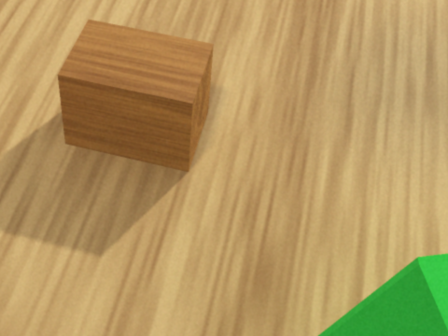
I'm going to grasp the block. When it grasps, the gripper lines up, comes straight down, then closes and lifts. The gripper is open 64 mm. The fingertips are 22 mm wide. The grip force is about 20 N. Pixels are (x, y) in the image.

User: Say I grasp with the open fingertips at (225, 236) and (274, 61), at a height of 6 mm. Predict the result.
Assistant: The fingers miss it, and close on air.
